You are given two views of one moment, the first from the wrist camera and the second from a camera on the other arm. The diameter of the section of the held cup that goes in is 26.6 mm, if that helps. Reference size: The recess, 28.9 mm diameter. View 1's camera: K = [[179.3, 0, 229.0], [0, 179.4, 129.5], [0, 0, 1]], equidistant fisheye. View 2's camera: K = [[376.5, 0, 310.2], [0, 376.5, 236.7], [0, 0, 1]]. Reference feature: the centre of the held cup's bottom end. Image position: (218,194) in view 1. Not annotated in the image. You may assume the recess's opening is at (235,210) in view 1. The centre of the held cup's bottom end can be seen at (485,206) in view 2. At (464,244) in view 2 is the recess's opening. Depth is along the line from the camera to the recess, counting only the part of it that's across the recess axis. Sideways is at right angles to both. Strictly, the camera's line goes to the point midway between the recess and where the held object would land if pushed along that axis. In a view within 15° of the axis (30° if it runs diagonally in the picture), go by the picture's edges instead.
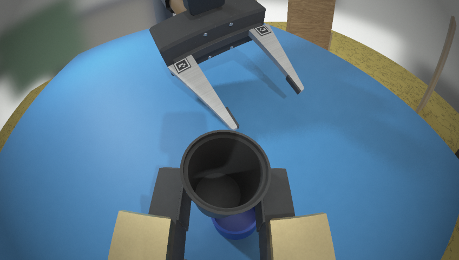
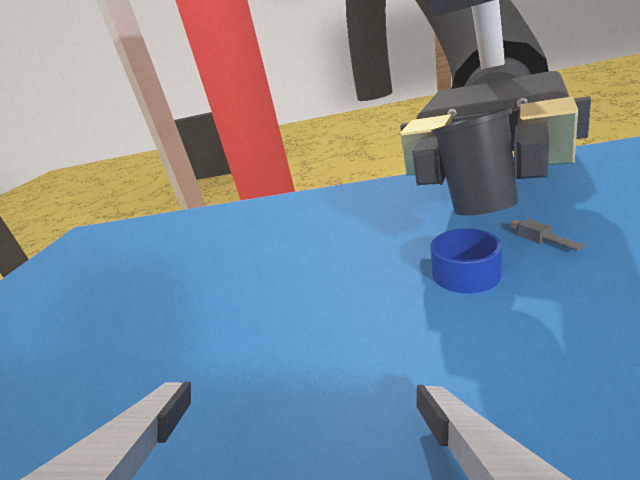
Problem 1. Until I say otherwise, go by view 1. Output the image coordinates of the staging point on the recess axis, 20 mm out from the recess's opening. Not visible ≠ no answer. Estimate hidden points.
(234,197)

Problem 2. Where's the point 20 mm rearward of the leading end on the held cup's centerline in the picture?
(221,184)

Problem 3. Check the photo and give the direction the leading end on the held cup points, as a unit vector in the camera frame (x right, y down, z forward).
[-0.14, 0.56, 0.82]

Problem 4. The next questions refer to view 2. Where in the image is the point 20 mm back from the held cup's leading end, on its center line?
(477,163)

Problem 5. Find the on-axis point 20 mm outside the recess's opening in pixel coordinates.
(464,207)

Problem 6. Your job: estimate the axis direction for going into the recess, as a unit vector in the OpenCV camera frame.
[0.21, 0.86, 0.46]

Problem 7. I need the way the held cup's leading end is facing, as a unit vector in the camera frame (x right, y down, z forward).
[0.27, 0.94, 0.21]

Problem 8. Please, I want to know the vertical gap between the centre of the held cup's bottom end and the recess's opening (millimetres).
21.4

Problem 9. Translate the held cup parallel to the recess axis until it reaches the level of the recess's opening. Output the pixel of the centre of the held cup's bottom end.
(485,246)

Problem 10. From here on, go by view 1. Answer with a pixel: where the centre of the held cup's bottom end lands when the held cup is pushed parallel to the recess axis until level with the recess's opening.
(221,208)

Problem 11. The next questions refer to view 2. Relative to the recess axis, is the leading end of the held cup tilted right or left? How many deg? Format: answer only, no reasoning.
9.0° right

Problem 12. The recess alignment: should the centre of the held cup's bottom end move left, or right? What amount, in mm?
9.0 mm left

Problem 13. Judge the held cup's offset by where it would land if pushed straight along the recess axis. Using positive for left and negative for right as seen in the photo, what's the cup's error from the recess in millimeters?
-9.0 mm

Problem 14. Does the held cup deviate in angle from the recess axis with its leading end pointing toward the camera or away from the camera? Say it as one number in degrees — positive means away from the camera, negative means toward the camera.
-12.7

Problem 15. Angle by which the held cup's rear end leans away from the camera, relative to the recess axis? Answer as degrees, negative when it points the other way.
12.7

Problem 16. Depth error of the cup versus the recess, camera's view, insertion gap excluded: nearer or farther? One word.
nearer

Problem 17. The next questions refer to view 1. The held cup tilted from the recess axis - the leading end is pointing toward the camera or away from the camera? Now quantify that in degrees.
12.9° away

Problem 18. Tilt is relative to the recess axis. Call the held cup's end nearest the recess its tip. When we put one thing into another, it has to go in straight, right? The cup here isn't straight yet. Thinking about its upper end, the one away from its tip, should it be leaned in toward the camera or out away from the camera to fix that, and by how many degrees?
Out away from the camera, 12.9 degrees.

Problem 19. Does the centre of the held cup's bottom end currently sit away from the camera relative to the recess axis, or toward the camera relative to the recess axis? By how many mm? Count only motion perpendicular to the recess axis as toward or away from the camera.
2.7 mm away
